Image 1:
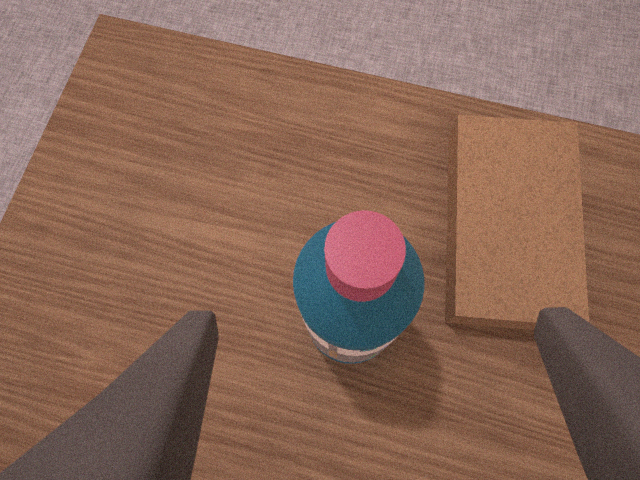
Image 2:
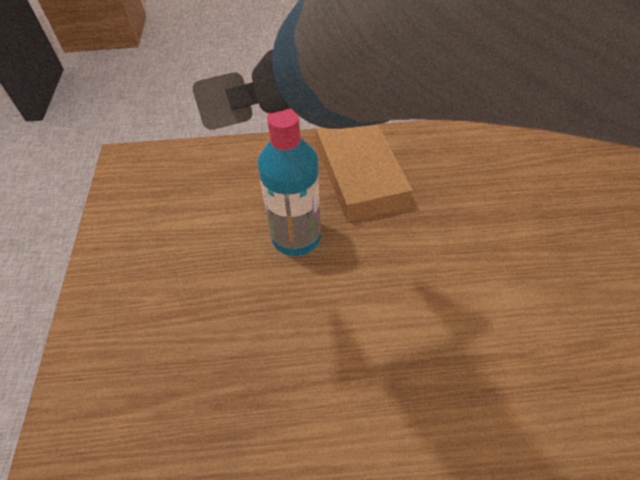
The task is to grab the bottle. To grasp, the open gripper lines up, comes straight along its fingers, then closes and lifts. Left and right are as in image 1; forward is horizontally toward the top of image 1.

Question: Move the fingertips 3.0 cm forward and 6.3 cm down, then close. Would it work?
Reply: Yes

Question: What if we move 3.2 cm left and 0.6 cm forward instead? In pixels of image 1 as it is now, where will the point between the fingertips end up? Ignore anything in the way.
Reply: (241, 298)

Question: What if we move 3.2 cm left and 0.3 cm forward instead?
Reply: (242, 311)
